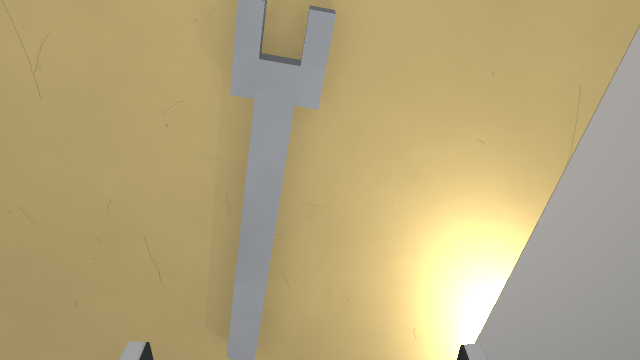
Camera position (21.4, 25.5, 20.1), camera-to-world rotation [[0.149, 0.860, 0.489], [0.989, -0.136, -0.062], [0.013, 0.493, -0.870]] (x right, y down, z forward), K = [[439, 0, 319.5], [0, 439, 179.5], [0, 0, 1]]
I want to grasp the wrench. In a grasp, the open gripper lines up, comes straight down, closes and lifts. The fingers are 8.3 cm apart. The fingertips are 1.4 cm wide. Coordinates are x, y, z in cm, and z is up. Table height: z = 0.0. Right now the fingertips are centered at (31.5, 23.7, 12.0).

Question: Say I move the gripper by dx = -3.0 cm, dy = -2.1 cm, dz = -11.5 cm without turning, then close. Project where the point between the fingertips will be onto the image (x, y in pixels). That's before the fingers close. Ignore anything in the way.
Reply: (256, 117)

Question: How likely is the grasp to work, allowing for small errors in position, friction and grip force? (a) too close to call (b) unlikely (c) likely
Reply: a
